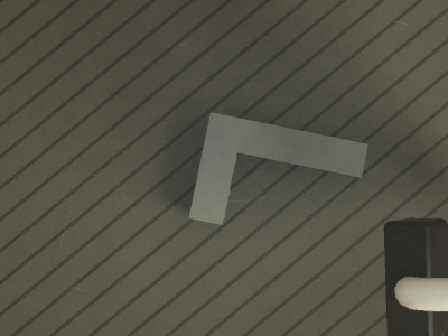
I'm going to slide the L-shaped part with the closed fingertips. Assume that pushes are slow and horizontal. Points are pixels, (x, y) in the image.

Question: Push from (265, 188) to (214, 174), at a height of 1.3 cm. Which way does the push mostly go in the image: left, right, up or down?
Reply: left

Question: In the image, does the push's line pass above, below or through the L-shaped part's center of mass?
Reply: Below it

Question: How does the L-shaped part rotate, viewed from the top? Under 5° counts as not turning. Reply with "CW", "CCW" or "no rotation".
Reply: CW
